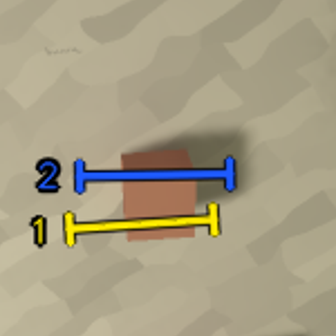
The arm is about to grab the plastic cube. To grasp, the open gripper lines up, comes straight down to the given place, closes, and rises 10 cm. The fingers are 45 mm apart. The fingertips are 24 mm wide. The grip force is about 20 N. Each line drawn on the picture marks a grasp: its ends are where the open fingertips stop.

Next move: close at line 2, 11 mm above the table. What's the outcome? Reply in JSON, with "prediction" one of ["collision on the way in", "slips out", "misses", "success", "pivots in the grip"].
{"prediction": "success"}
